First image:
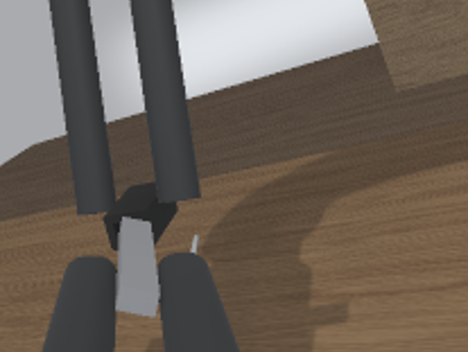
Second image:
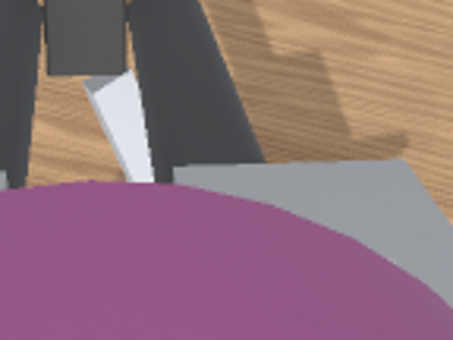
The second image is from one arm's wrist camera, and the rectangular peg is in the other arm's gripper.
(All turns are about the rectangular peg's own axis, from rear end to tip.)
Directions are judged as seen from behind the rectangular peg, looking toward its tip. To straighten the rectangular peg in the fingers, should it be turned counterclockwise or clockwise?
Counterclockwise
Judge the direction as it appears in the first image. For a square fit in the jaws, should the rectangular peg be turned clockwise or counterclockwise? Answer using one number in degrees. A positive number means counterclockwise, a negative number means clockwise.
13
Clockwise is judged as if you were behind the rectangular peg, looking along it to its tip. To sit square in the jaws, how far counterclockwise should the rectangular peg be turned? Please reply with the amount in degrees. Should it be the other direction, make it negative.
13
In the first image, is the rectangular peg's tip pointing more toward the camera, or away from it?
Away
